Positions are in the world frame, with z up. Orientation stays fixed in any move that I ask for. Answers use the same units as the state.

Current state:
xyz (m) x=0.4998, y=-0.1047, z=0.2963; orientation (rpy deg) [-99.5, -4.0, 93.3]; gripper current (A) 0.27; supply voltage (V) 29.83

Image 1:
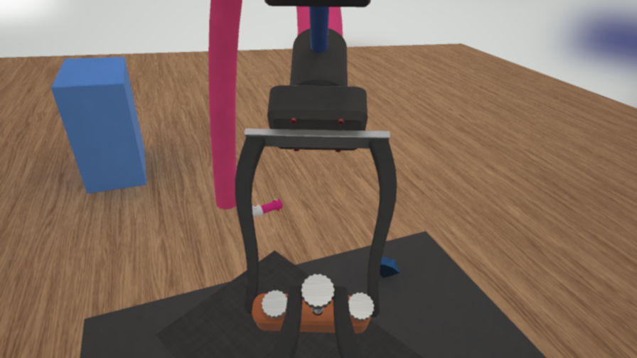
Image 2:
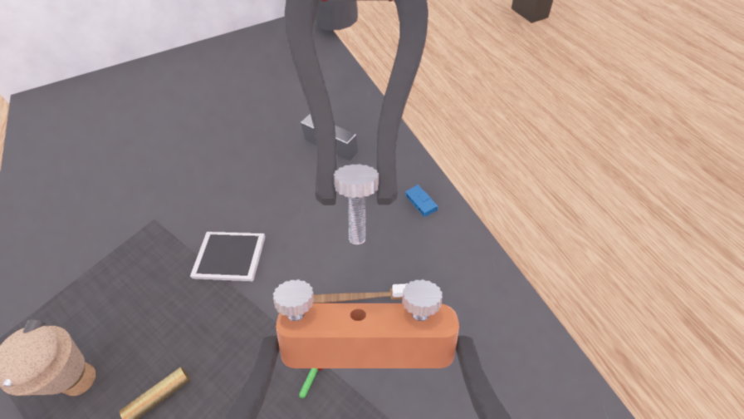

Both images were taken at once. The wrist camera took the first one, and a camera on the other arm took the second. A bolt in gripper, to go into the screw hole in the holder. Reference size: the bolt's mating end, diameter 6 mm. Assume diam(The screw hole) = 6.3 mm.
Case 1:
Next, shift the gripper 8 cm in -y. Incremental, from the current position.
x=0.0000, y=-0.0800, z=0.0000
